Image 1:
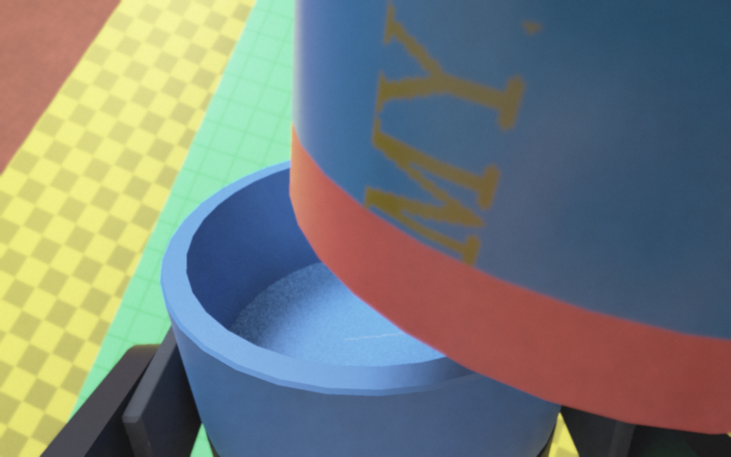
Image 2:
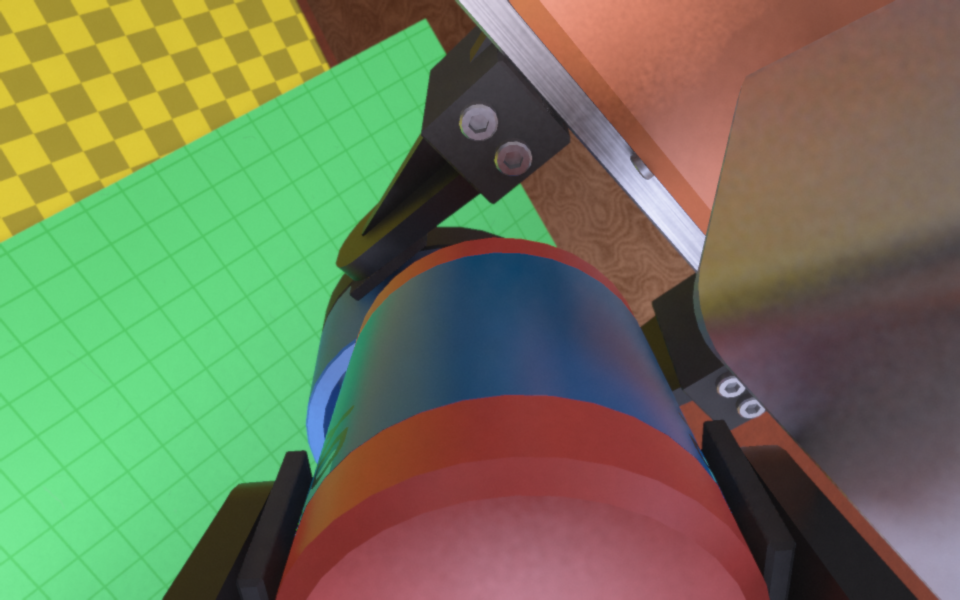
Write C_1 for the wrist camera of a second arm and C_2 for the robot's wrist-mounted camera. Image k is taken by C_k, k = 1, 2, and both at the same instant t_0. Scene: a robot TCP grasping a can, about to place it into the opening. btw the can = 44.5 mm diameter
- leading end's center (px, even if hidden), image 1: (555, 213)
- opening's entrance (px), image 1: (373, 229)
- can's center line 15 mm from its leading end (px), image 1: (622, 30)
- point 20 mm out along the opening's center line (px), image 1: (368, 86)
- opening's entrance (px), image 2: (453, 430)
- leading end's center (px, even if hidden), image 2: (498, 367)
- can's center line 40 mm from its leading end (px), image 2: (513, 563)
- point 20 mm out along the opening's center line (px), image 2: (459, 511)
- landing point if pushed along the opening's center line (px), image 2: (489, 312)
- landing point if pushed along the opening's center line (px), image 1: (531, 348)

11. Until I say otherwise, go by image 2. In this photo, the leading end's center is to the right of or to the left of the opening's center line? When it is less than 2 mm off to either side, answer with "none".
right

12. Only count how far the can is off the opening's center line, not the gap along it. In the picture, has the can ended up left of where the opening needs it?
No

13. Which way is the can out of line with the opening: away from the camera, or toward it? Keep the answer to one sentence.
It is out of line toward the camera.

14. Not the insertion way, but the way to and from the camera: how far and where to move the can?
27 mm farther from the camera

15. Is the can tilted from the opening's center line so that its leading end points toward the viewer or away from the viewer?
away

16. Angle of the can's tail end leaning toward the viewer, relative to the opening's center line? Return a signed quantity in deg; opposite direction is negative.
8

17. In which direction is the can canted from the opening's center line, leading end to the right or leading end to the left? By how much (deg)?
right, 3°
